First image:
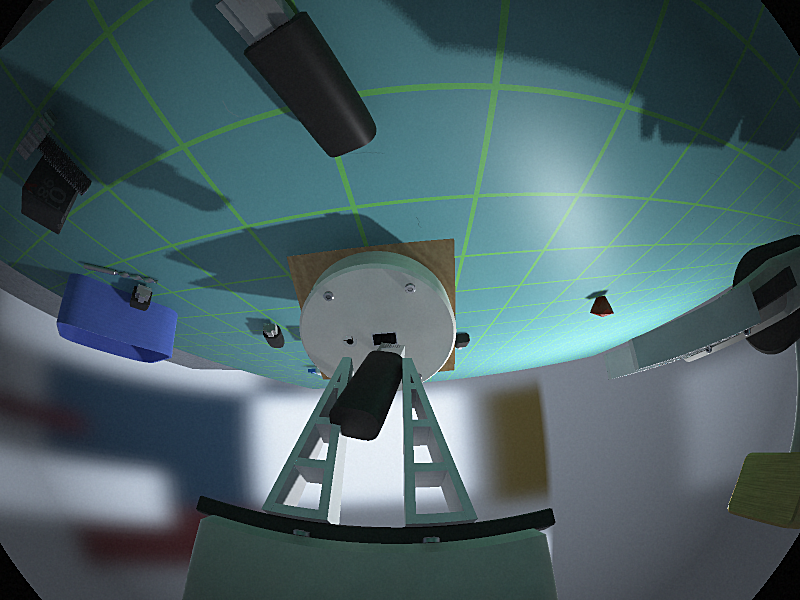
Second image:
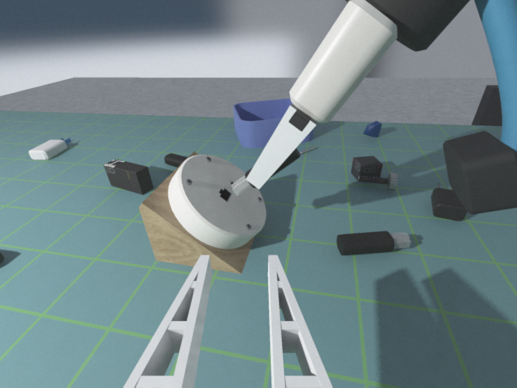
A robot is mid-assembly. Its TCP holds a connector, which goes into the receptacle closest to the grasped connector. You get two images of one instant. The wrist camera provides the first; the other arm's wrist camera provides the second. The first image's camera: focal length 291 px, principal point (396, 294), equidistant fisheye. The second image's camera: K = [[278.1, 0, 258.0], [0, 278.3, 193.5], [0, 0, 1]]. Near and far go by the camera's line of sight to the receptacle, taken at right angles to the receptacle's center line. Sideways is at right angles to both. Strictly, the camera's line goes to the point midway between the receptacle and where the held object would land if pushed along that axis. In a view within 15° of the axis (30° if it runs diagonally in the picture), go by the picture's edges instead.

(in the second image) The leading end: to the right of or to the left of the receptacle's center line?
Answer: Right
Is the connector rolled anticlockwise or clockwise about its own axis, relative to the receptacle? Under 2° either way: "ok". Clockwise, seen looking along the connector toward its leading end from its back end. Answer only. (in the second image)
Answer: Clockwise
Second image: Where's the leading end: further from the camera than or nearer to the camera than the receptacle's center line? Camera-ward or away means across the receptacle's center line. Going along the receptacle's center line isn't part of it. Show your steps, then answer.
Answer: The second image: leading end at (236, 190), receptacle at (225, 194)
The first image: leading end at (393, 349), receptacle at (384, 339)
Let g be the gap along the axis, d the offset away from the second image's camera, and s the offset to the right in the second image
s ≈ 3.7 mm
In the second image it looks 8.1 mm out along the axis: 0.79 g + 0.62 d - 0.01 s = 8.1
In the first image it looks 4.5 mm across the axis (right is positive): -1.0 d - 0.03 s = 4.5
Solving: g = 13.9 mm, d = -4.6 mm
Answer: Nearer
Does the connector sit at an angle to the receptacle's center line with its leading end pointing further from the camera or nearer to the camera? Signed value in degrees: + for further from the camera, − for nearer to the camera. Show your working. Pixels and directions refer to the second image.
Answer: Leading end at (236, 190)
10 mm back along its center line: (245, 183)
If it were straight, that would be at (243, 182)
The difference has a component of 1.6 px further from the camera
At about 0.71 px/mm, that's 1.6 / 0.71 = 2.3 mm
Its back end leans asin(2.3 / 10) = 13° that way, so its leading end points nearer to the camera
Answer: -13
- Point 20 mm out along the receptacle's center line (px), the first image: (383, 363)
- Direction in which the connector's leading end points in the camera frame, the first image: [0.22, -0.26, 0.94]
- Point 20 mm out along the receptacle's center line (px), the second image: (239, 180)
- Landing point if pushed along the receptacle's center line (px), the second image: (226, 200)
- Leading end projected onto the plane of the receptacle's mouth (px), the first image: (393, 333)
